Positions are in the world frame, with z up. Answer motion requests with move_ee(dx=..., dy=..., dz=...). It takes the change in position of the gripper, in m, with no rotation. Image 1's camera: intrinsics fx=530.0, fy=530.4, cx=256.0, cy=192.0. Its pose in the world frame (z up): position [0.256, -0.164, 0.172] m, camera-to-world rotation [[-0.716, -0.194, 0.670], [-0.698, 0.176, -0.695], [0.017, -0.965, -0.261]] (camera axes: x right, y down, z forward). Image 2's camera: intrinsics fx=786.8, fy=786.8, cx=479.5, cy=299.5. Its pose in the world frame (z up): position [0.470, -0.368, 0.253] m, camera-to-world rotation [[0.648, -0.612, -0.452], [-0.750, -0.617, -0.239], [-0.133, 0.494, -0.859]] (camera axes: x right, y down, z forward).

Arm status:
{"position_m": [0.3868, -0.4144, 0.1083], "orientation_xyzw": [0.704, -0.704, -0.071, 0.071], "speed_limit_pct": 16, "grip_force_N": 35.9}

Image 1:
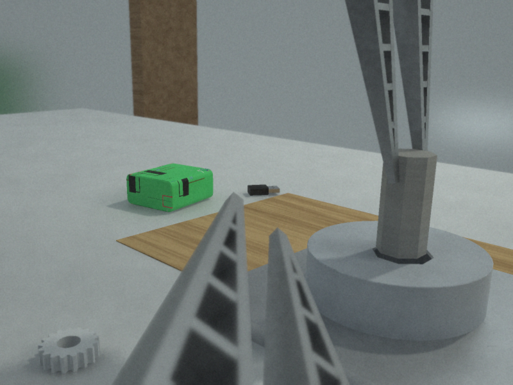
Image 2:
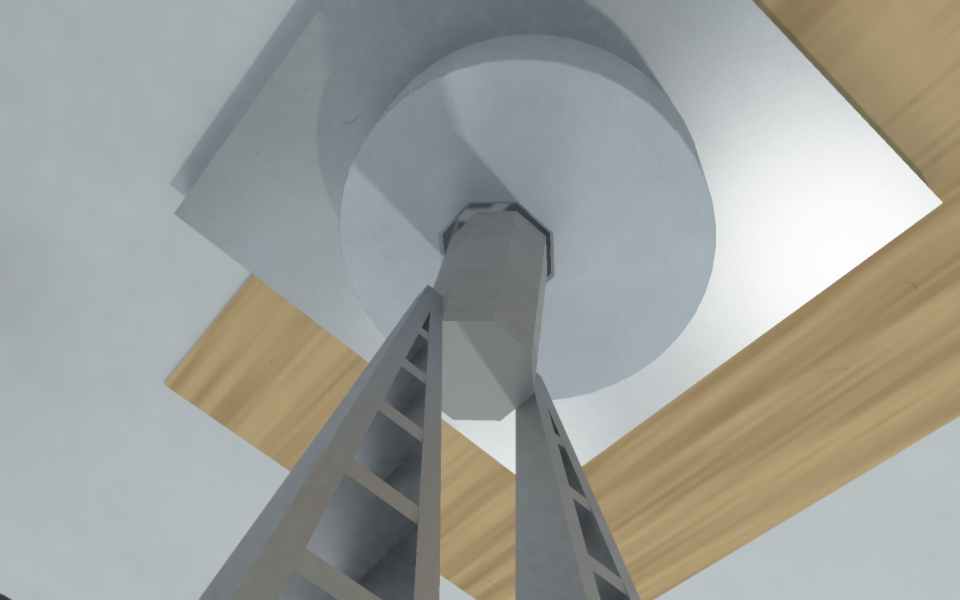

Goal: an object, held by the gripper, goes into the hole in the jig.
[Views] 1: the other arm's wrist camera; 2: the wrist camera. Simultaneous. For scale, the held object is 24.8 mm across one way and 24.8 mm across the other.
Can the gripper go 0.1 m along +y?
move_ee(dx=0.0000, dy=0.1000, dz=0.0000)
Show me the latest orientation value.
[0.704, -0.704, -0.071, 0.071]
